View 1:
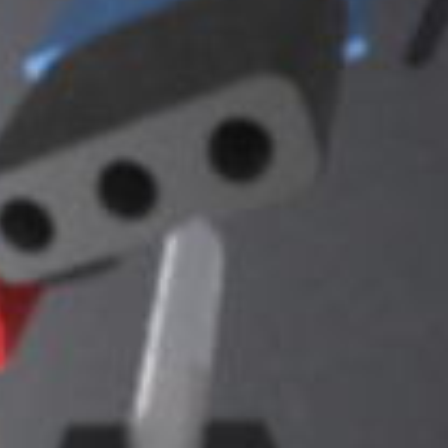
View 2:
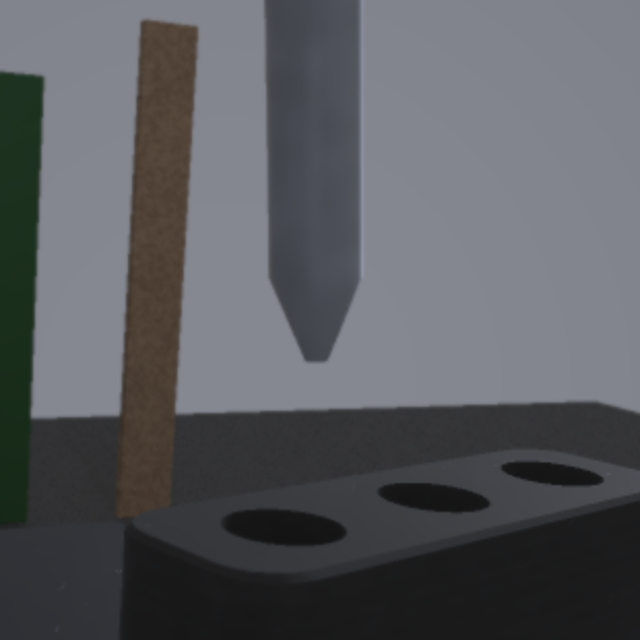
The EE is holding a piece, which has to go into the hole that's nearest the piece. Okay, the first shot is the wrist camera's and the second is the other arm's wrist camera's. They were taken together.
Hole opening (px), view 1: [239, 151]
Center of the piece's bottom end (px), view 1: [199, 224]
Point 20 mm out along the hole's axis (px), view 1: [224, 200]
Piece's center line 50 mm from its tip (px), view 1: [176, 378]
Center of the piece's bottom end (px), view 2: [316, 360]
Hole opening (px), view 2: [283, 526]
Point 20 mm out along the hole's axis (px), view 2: [297, 347]
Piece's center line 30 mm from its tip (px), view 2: [314, 90]
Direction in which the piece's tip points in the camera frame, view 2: [0.02, 0.98, 0.22]
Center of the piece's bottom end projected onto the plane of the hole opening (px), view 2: [304, 508]
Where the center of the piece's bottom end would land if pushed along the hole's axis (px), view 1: [214, 180]

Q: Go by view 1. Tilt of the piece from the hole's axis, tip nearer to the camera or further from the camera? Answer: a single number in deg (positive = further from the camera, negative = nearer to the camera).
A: 3

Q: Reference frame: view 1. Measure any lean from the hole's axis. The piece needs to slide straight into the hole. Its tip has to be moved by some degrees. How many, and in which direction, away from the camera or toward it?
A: 3 degrees, toward the camera.

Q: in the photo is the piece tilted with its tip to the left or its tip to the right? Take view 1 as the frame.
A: left

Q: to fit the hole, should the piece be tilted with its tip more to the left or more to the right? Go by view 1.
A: right

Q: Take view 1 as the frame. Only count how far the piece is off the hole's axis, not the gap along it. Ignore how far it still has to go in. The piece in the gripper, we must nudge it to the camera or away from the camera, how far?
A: To the camera, 8 mm.

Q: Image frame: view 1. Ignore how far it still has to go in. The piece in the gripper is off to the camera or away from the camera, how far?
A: Away from the camera, 8 mm.

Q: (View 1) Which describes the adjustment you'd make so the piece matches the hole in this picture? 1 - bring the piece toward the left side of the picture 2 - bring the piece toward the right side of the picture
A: 2

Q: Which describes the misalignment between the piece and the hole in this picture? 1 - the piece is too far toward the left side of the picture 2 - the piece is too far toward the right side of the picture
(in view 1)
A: 1

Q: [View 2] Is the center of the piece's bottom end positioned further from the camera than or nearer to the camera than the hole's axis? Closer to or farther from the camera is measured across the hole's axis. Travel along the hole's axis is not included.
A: Further
